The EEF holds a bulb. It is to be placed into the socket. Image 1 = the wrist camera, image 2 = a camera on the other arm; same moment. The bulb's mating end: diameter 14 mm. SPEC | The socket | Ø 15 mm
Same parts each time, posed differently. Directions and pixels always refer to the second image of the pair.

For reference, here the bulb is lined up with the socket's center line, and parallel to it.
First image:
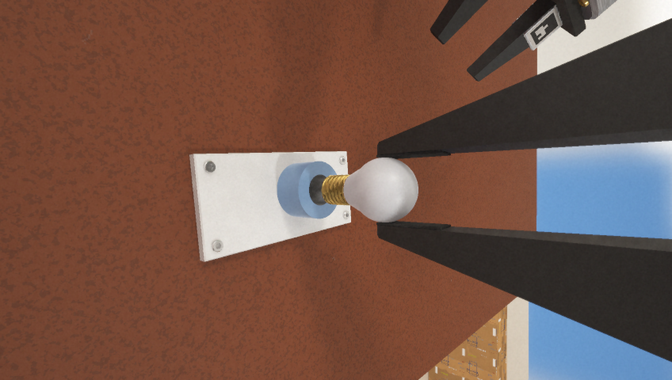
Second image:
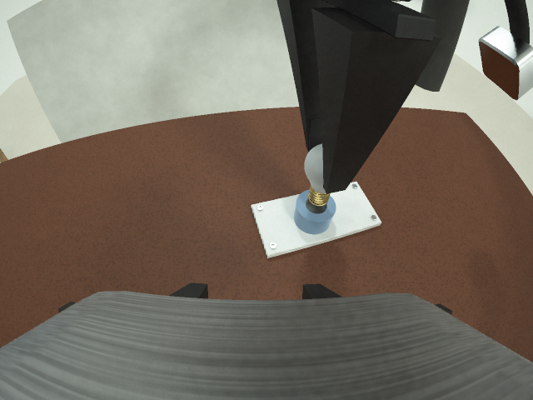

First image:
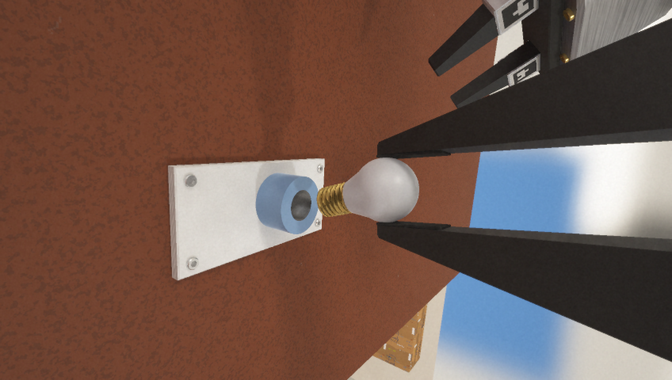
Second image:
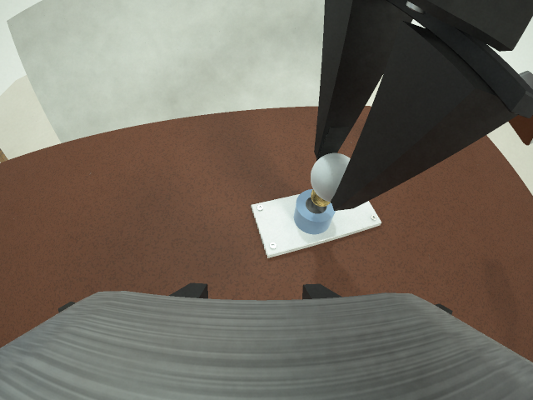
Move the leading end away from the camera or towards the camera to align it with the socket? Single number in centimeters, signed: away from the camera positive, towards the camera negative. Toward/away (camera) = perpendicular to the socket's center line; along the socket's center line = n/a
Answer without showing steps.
0.32
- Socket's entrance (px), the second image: [316, 204]
